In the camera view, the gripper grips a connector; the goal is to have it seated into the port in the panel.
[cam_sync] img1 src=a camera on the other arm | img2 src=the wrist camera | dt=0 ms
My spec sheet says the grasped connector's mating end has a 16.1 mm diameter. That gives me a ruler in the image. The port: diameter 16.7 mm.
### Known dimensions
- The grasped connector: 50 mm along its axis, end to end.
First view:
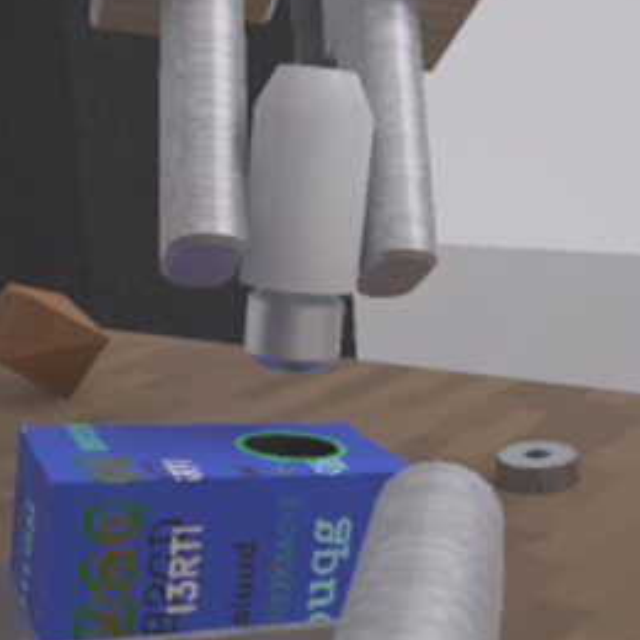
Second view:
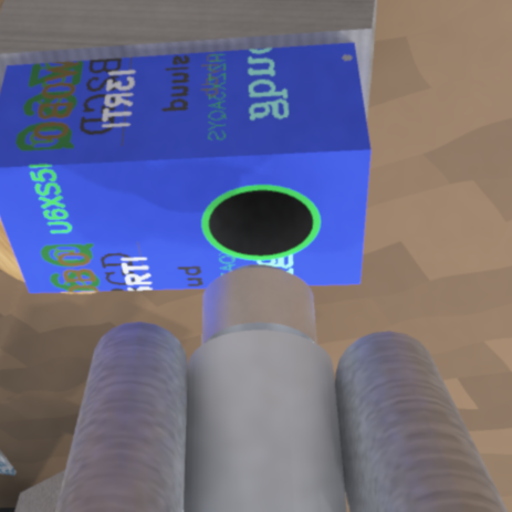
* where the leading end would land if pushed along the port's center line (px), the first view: (283, 443)
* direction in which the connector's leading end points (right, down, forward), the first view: [-0.11, 0.99, 0.11]
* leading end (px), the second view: (257, 286)
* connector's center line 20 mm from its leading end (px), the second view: (261, 409)
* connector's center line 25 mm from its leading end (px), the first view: (304, 221)
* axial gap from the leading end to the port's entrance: 14 mm
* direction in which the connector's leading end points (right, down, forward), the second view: [0.07, -0.75, 0.66]
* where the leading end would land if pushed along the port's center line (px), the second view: (255, 216)
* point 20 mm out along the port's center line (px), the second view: (264, 330)

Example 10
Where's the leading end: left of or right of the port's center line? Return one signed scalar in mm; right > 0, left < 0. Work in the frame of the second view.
-1

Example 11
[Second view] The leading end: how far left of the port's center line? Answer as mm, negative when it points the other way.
1

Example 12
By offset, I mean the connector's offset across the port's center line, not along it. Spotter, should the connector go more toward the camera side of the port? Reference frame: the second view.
No
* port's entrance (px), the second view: (260, 224)
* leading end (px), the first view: (290, 365)
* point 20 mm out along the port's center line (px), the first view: (302, 331)
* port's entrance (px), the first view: (291, 446)
